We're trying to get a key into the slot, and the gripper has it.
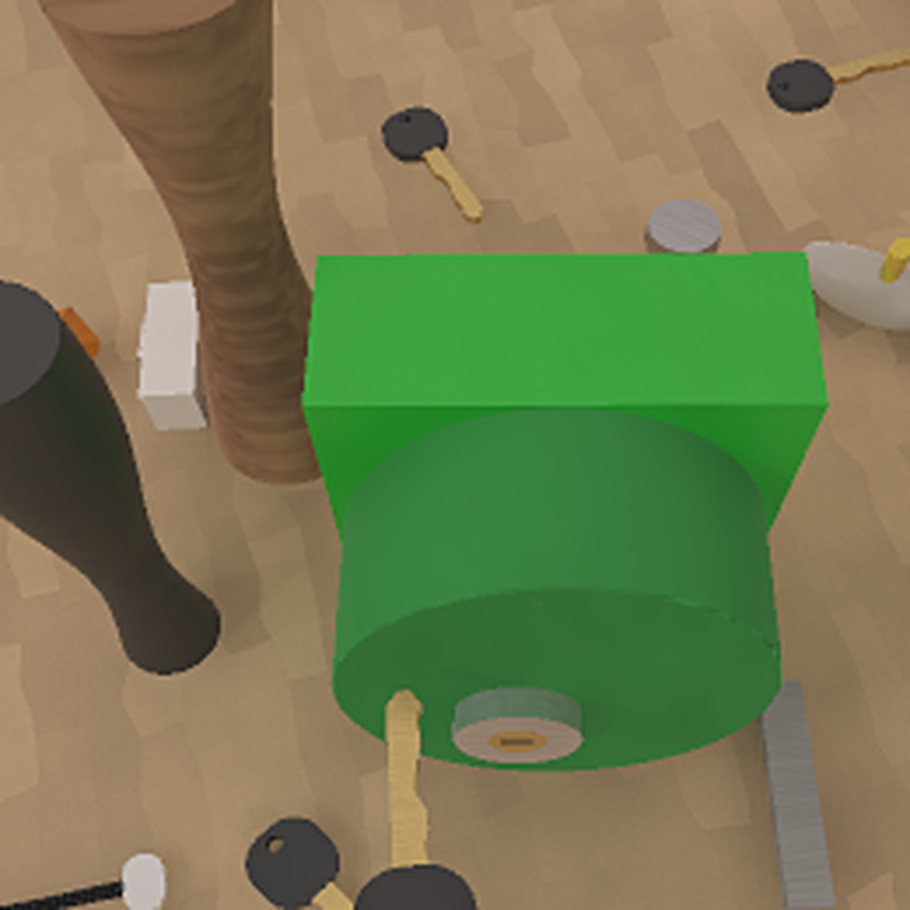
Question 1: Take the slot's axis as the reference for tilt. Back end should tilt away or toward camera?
away

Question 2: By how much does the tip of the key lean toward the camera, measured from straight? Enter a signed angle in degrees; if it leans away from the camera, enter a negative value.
-4°

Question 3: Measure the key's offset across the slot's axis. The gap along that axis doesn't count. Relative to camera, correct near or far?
Far

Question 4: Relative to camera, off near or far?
Near

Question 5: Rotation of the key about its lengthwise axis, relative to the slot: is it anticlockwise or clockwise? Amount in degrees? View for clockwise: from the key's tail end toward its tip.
Can't tell exactly from this view: somewhere between 37° clockwise and 9° anticlockwise. I'd look again from closer, or from another side.
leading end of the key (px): (403, 693)
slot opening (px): (517, 741)
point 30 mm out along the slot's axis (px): (518, 884)

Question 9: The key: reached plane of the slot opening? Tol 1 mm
yes
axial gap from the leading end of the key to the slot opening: 0 mm
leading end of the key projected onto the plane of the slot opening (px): (403, 691)
